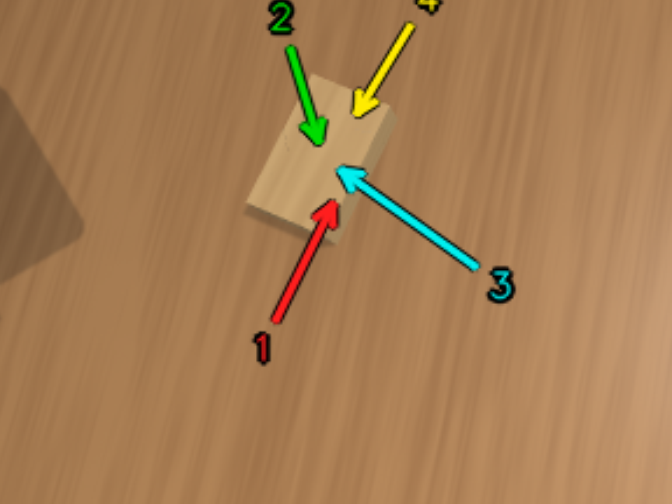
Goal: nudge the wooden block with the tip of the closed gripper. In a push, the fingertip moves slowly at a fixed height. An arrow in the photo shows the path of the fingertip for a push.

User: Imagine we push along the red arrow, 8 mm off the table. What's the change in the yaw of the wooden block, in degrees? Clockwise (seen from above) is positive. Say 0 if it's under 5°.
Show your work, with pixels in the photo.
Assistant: The push goes from (276, 319) to (332, 204).
In the photo, it goes mostly up.
The center of mass is at (324, 159).
The push's line passes right of the center of mass.
Pushing up, right of the center of mass, turns it counterclockwise.
Answer: -27
